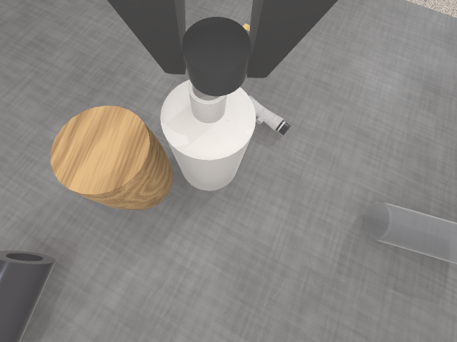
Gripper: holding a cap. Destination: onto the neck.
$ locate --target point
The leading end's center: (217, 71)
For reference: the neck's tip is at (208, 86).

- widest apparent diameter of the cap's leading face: 58 px
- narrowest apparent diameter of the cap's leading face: 49 px
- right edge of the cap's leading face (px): (246, 70)
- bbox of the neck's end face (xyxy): [188, 70, 227, 103]
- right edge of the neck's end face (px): (227, 87)
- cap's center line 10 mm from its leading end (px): (216, 49)
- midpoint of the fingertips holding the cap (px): (216, 71)
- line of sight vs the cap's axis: 36°
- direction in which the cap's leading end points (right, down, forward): [0.01, 0.28, 0.96]
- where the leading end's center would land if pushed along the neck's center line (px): (216, 87)
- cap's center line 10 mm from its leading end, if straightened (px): (218, 46)

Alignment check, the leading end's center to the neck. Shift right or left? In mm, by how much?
3 mm left

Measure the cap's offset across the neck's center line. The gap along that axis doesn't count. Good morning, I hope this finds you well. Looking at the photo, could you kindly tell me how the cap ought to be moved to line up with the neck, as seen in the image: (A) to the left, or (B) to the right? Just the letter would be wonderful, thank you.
A

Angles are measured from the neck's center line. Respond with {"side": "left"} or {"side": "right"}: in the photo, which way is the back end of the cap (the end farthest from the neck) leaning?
{"side": "left"}

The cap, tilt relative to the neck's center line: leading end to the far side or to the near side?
far side
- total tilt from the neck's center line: 6°
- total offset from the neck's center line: 3 mm
